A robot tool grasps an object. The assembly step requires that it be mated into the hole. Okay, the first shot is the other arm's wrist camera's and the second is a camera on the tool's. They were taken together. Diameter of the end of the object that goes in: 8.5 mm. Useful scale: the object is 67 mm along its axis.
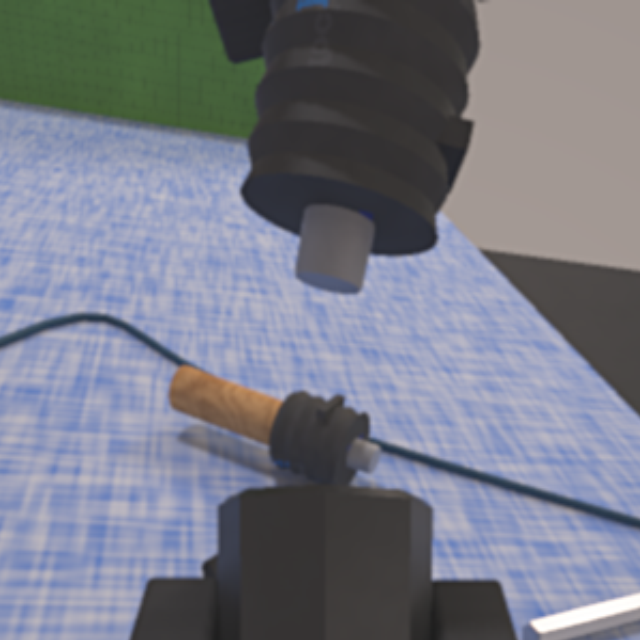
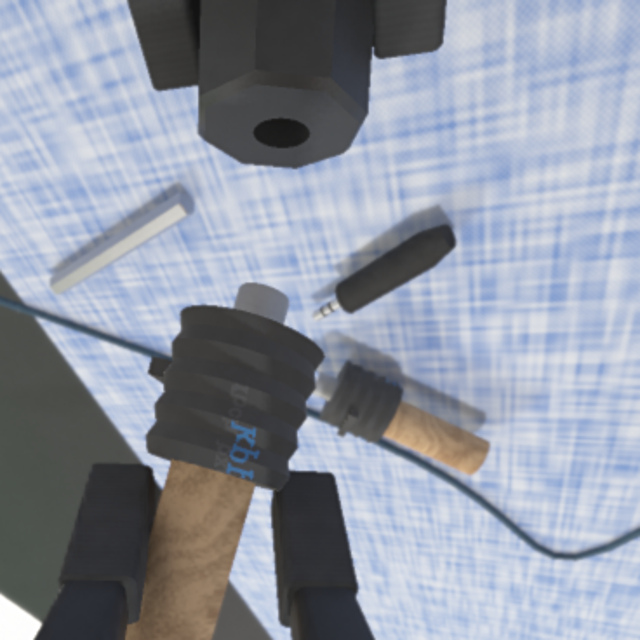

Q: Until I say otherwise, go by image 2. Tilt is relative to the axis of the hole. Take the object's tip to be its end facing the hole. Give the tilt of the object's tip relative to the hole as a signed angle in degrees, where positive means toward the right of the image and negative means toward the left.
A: +13.6°
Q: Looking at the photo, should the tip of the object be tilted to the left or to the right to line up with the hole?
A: To the left.
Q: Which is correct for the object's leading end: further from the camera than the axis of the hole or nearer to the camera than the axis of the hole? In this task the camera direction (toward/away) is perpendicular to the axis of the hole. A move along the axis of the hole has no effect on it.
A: nearer
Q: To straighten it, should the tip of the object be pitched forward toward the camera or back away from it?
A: The tip should be pitched forward toward the camera.
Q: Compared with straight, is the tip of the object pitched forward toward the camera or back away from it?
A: The tip is pitched back away from the camera.
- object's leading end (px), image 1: x=327, y=283
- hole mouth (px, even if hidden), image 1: x=323, y=499
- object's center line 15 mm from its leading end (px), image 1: x=353, y=146
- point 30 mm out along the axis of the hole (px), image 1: x=324, y=259
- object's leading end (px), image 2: x=264, y=294
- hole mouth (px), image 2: x=281, y=133
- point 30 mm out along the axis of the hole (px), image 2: x=272, y=329
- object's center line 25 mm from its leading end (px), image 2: x=221, y=446
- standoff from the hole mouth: 25.4 mm
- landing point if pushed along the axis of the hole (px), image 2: x=272, y=120
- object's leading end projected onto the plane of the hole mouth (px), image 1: x=327, y=494
